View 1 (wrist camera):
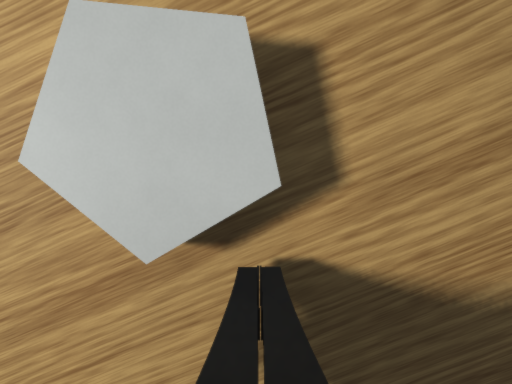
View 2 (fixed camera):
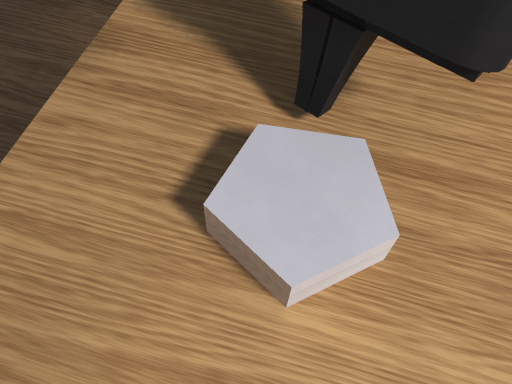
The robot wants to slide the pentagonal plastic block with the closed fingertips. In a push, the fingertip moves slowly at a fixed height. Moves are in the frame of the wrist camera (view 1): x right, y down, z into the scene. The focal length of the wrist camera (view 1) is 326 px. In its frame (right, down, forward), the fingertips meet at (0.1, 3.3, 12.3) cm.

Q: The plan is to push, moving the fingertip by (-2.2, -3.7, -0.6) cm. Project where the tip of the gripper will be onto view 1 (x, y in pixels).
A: (199, 182)

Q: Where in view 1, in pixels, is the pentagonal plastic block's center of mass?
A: (163, 131)

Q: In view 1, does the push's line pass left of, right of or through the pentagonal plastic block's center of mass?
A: Through it

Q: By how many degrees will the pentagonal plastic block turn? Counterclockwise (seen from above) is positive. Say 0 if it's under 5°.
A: 0
